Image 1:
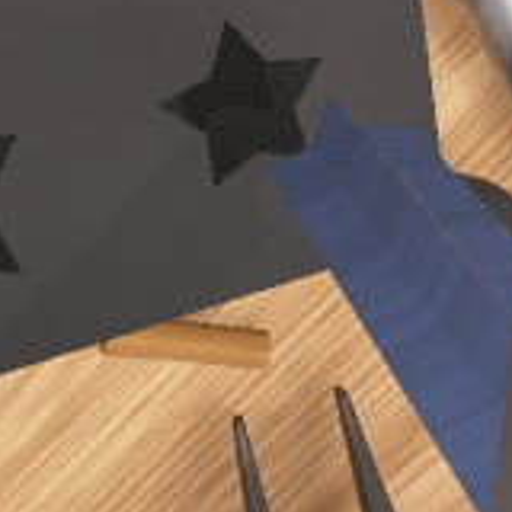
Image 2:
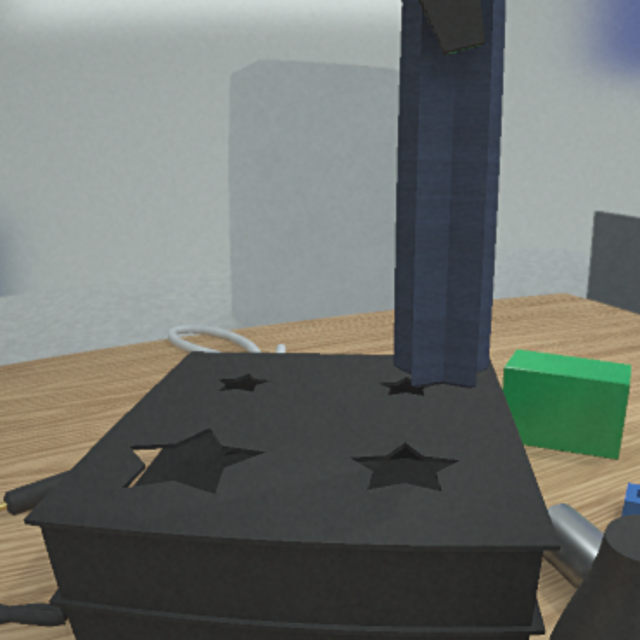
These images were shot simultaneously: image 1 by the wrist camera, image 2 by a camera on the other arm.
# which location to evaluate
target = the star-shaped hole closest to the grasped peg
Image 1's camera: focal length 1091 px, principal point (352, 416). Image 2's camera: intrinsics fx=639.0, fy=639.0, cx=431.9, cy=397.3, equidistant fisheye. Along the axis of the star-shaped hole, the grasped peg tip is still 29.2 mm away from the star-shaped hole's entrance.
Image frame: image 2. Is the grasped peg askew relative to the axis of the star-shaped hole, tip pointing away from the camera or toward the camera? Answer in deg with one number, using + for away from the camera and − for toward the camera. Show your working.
If it were straight, the grasped peg would be seen about 71° from end-on
It's seen about 70° from end-on
Its tail end leans 71 - 70 = 1° toward the camera, so its tip points away from the camera
=> 1
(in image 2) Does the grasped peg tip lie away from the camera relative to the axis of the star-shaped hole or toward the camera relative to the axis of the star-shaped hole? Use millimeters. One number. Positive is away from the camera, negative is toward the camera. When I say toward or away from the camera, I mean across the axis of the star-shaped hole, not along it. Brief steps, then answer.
Image 2: tip at (441, 375), star-shaped hole at (404, 467)
Image 1: tip at (341, 165), star-shaped hole at (247, 107)
Let g be the gap along the axis, d the offset away from image 2's camera, and s the offset to the right in image 2
s ≈ 9.4 mm
In image 2 it looks 24.7 mm out along the axis: 0.89 g + 0.46 d - 0.01 s = 24.7
In image 1 it looks 17.1 mm out along the axis: 0.4 g - 0.85 d + 0.34 s = 17.1
Solving: g = 29.2 mm, d = -2.6 mm
=> -2.6
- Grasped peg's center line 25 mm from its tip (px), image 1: (388, 229)
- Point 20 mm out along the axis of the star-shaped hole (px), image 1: (273, 146)
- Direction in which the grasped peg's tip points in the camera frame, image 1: [-0.31, -0.58, 0.76]
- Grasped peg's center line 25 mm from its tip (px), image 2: (445, 284)
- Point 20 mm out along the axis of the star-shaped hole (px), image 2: (406, 403)
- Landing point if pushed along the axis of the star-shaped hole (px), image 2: (437, 472)
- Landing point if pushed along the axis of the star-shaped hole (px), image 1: (296, 107)
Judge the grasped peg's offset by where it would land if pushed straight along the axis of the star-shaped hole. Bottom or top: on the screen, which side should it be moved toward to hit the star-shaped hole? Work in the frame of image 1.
top
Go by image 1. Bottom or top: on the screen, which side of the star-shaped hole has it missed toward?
bottom
